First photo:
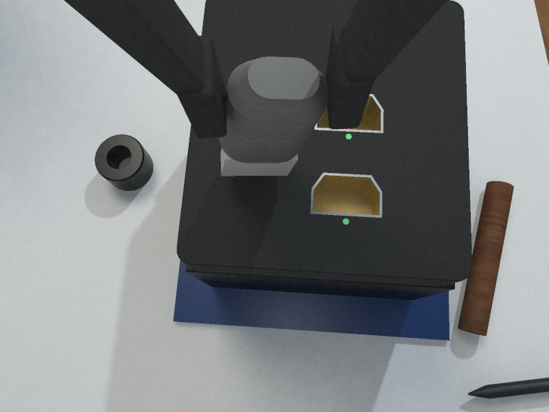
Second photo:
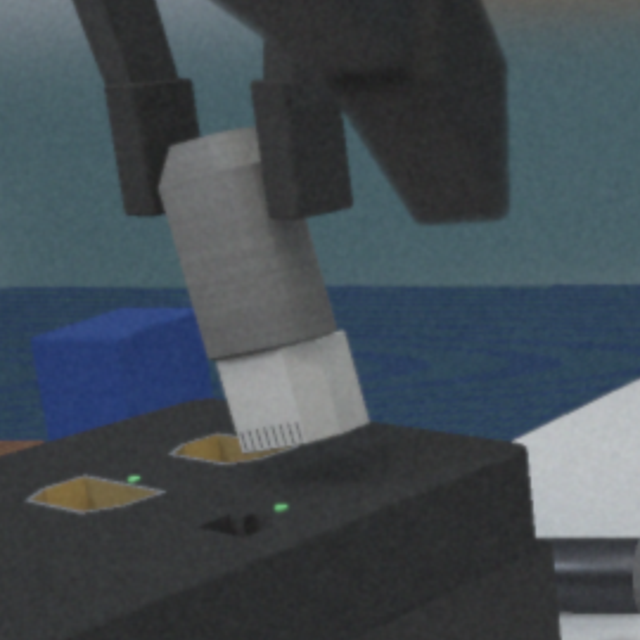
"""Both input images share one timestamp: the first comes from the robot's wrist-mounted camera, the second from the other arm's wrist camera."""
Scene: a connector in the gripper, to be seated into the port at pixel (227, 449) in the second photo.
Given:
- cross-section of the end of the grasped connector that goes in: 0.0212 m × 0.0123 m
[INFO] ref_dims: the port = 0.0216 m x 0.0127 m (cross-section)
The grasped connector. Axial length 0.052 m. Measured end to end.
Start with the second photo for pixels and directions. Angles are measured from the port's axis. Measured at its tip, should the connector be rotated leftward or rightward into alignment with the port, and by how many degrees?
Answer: Leftward, 7.5°
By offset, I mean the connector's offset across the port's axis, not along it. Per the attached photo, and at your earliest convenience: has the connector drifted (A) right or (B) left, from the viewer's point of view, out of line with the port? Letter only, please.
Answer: A
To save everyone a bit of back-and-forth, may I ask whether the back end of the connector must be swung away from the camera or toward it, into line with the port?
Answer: Toward
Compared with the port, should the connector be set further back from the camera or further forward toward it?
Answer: Further back
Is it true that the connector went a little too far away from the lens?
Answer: No
